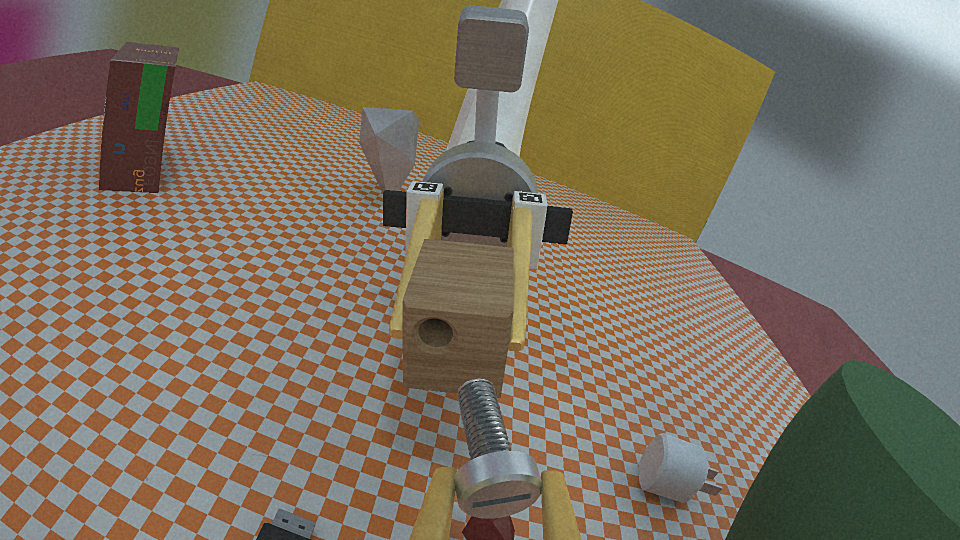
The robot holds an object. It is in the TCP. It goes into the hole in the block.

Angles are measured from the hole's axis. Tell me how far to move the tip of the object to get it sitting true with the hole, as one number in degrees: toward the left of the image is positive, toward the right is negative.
-15°
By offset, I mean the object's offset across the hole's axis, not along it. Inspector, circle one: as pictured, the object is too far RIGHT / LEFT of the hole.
Right
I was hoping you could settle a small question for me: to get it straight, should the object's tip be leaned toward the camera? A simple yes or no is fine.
No
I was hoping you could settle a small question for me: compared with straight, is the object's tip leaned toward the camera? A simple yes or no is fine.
Yes
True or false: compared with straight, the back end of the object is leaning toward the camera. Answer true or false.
false
